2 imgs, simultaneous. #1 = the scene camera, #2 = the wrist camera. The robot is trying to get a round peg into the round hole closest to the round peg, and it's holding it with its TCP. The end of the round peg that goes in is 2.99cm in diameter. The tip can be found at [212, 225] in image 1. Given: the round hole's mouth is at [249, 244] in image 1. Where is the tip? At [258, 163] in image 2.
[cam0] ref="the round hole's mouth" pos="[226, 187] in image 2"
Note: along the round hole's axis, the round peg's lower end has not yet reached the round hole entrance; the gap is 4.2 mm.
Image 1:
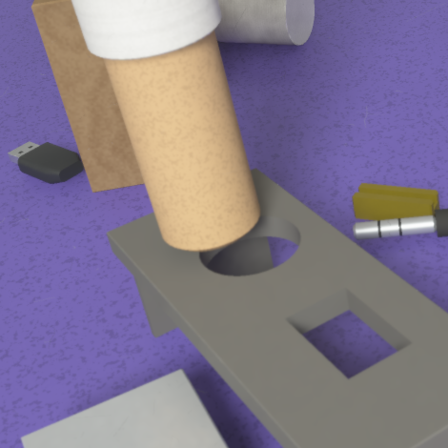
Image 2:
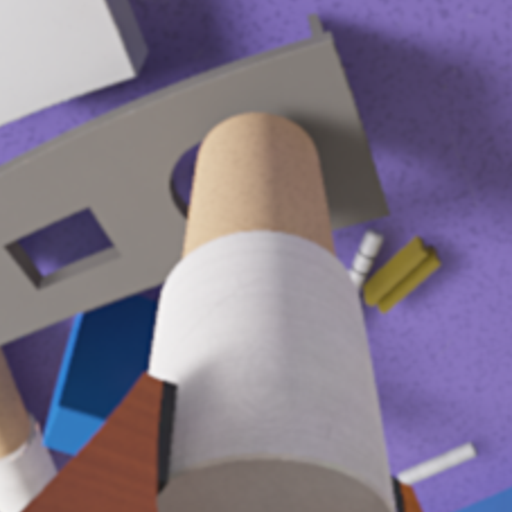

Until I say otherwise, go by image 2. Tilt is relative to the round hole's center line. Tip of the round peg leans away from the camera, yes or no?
Yes
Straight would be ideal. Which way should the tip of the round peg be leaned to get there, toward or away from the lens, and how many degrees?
Toward the lens, 2°
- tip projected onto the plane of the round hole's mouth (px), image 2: [258, 156]
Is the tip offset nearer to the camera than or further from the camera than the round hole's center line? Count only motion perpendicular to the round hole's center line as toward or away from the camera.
nearer
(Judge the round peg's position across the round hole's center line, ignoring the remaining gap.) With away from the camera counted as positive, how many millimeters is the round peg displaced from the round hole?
-10 mm
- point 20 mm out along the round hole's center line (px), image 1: [236, 187]
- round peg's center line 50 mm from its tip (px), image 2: [259, 274]
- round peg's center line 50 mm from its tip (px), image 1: [167, 73]
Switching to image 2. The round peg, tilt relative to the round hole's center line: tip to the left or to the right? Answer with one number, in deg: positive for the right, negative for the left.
0
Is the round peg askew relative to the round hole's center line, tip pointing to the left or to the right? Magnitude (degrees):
0 degrees
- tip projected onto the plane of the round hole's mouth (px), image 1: [215, 237]
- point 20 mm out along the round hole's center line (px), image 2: [223, 227]
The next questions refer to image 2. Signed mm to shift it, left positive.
8 mm
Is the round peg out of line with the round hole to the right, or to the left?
right
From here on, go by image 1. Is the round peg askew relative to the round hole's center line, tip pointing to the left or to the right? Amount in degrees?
right, 2 degrees
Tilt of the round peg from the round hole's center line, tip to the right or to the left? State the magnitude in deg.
right, 2 degrees
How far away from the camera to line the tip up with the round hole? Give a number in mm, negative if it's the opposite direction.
-8
